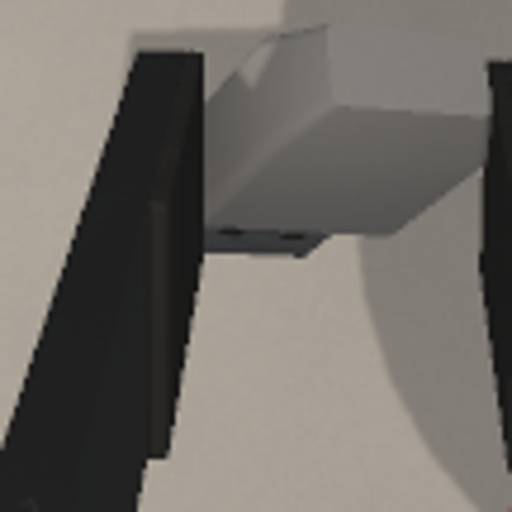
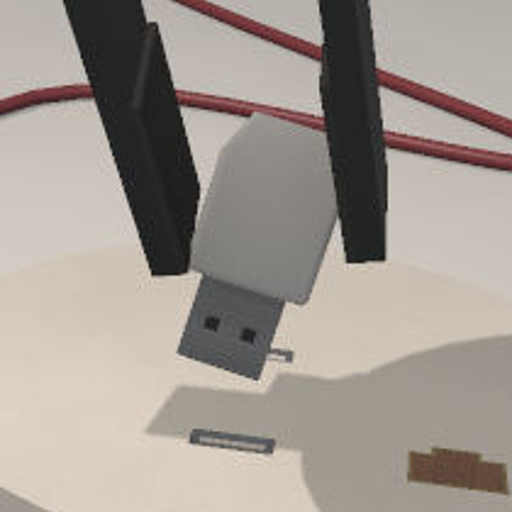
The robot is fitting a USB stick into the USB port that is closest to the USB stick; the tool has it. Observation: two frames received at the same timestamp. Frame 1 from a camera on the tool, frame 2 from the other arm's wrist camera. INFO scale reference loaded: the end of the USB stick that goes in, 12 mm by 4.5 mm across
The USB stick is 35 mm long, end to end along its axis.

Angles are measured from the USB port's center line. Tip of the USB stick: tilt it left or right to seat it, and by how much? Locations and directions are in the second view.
Right by 14°
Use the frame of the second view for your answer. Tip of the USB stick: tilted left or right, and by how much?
Left by 14°
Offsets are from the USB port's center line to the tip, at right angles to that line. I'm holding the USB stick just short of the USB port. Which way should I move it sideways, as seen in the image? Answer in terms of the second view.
Right.
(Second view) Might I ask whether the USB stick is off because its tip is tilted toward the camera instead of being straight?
Yes
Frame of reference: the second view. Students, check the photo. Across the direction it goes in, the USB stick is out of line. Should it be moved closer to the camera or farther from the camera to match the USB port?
Farther
